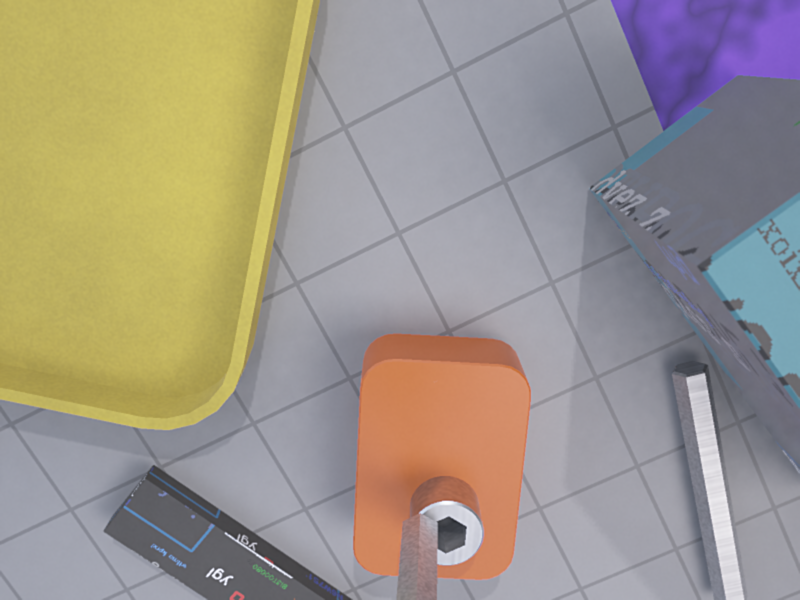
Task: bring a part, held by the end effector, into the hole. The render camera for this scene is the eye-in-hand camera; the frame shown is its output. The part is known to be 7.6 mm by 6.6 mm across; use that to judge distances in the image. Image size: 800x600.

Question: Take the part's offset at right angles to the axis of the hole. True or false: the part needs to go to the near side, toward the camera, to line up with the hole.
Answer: False

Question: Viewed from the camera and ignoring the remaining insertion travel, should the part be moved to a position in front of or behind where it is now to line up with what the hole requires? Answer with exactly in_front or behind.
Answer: behind

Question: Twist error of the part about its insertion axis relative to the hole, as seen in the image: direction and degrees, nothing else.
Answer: counterclockwise 2°

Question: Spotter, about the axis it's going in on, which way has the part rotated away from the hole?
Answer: Counterclockwise

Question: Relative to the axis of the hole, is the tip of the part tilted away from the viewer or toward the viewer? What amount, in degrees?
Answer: 1° away

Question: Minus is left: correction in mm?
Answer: 5.1 mm

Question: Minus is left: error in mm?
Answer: -5.1 mm
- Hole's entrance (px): [447, 535]
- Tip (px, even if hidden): [419, 529]
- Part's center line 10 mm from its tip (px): [418, 560]
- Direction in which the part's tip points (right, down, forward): [0.05, -0.28, 0.96]
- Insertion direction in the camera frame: [0.00, -0.29, 0.96]
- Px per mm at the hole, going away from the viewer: 4.6

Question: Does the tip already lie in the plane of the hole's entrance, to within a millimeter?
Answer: Yes
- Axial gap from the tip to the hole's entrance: 0.3 mm
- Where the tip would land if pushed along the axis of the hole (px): [419, 528]
